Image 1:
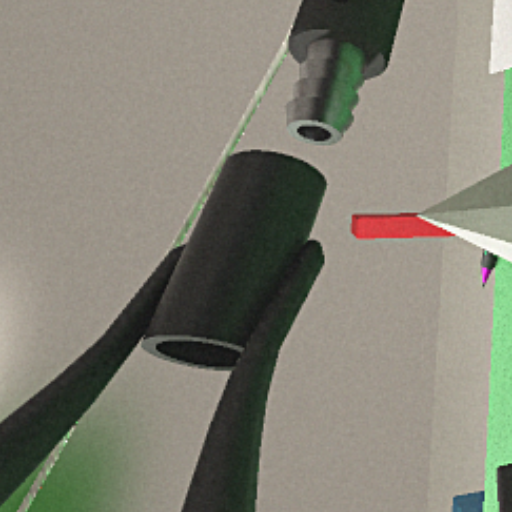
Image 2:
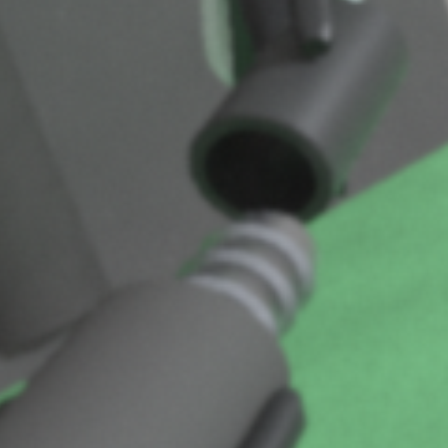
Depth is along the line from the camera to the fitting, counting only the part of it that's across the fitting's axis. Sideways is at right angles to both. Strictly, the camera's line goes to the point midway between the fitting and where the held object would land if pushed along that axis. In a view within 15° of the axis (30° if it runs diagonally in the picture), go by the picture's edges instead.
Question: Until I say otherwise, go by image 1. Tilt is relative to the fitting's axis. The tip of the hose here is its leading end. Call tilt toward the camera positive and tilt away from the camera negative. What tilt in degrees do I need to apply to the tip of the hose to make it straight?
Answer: +1.8°

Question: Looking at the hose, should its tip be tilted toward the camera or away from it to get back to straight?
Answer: toward

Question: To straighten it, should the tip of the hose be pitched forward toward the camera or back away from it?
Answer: The tip should be pitched forward toward the camera.

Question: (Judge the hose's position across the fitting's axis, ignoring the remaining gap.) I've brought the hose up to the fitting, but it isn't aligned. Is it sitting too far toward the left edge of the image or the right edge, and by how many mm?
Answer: The left edge, 3.6 mm

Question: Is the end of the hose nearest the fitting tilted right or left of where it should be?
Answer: right

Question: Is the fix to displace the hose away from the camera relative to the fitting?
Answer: Yes

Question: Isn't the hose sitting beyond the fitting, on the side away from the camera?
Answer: No

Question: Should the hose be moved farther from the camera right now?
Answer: Yes
